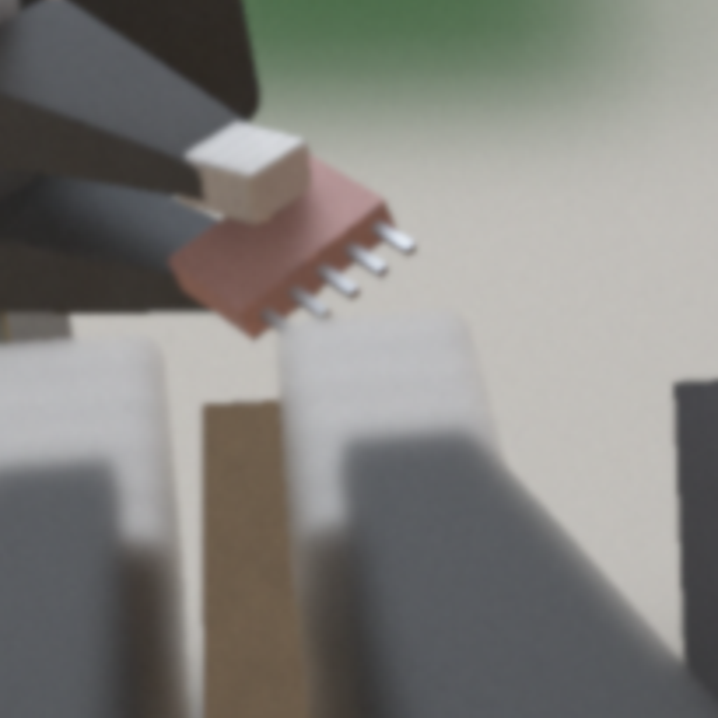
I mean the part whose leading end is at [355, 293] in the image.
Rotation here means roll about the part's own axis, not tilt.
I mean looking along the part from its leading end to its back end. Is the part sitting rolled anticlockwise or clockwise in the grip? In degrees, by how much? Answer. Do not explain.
anticlockwise, 18 degrees
